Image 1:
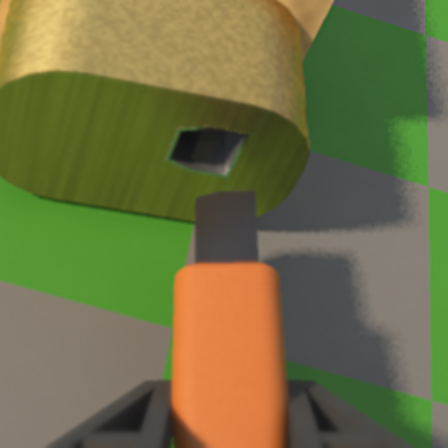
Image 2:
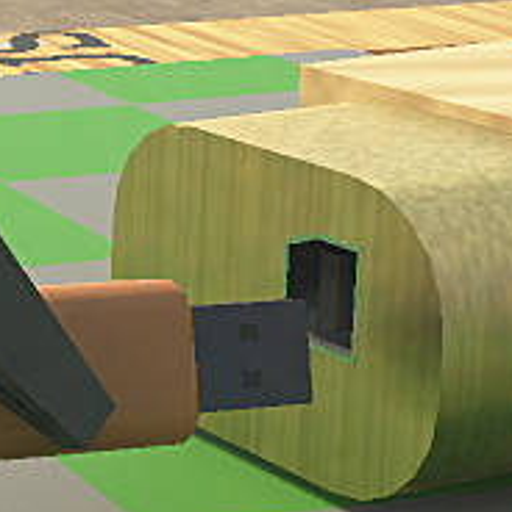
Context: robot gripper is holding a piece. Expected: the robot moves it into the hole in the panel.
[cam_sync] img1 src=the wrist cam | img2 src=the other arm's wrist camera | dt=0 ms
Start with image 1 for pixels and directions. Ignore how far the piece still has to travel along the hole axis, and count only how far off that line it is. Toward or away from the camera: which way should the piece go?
Toward the camera
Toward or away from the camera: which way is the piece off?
Away from the camera
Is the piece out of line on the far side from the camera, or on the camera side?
On the far side from the camera, 3.7 mm.
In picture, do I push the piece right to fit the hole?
No
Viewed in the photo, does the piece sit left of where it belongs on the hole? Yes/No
No
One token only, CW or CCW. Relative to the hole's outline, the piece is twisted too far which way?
CCW
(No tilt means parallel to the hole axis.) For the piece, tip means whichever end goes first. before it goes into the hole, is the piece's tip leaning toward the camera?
no
